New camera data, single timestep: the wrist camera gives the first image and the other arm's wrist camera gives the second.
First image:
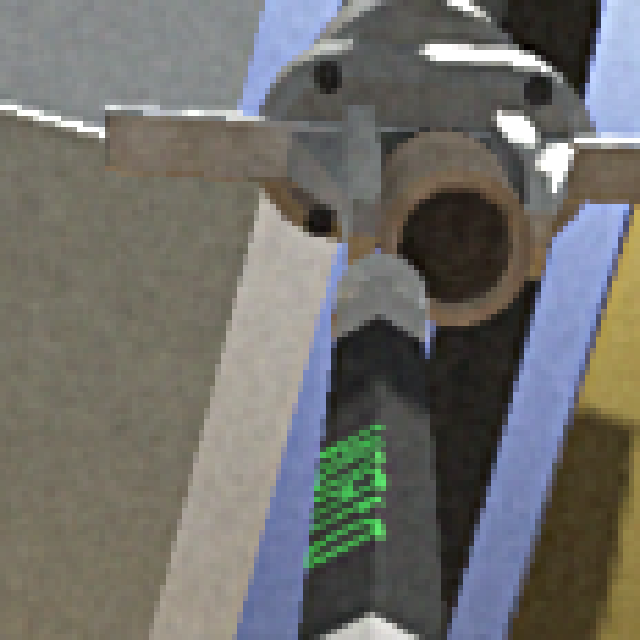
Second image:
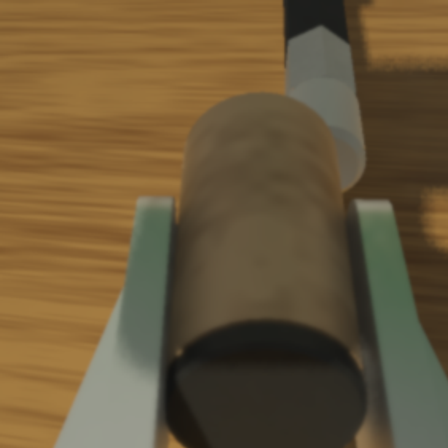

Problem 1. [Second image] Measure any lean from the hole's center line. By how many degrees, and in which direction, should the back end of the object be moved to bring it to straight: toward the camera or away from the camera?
2°, toward the camera

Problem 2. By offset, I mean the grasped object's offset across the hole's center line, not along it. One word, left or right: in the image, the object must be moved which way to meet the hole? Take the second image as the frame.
left

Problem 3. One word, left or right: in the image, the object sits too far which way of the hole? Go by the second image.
right

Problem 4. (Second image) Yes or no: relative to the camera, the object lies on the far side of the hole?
Yes

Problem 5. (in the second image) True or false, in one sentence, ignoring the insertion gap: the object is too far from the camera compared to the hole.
True, it is too far from the camera.
